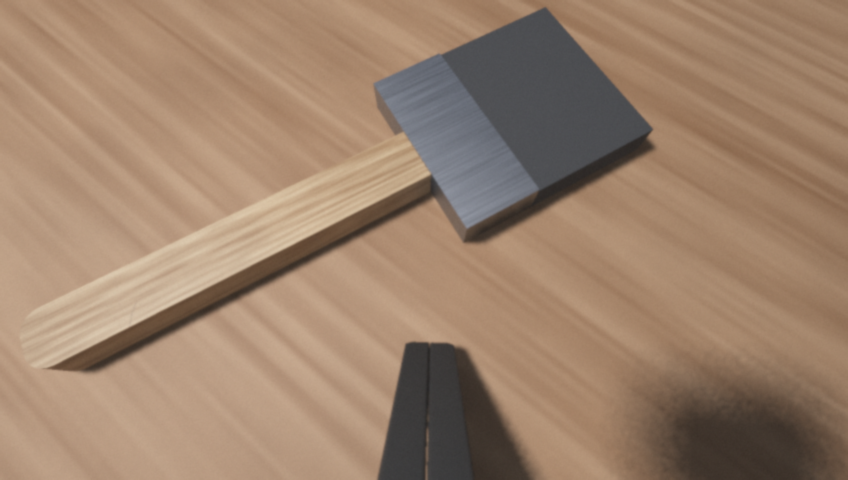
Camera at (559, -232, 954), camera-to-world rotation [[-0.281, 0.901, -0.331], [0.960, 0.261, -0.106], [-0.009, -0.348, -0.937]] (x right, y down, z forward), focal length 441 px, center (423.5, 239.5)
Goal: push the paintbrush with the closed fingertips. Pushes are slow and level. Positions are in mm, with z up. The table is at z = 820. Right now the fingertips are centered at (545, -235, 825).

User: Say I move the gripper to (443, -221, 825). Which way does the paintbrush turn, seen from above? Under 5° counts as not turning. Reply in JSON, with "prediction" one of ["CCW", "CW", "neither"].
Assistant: {"prediction": "CCW"}
